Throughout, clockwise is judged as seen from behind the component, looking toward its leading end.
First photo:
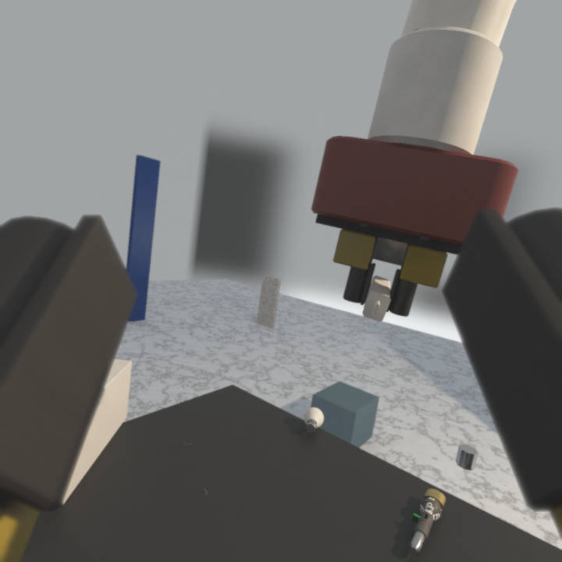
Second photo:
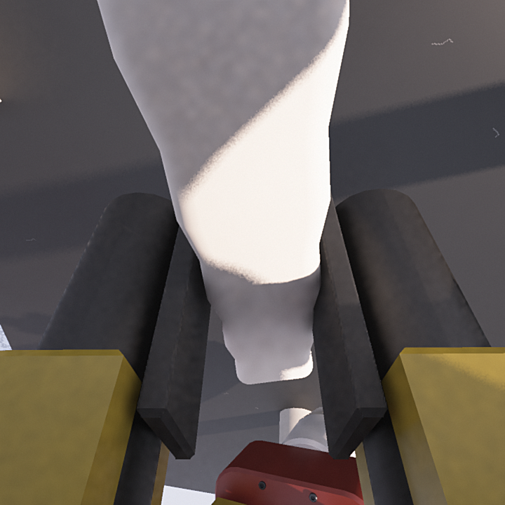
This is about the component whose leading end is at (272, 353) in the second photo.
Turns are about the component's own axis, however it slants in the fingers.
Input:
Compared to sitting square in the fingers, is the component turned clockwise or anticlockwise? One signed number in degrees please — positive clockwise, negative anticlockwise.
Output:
-5
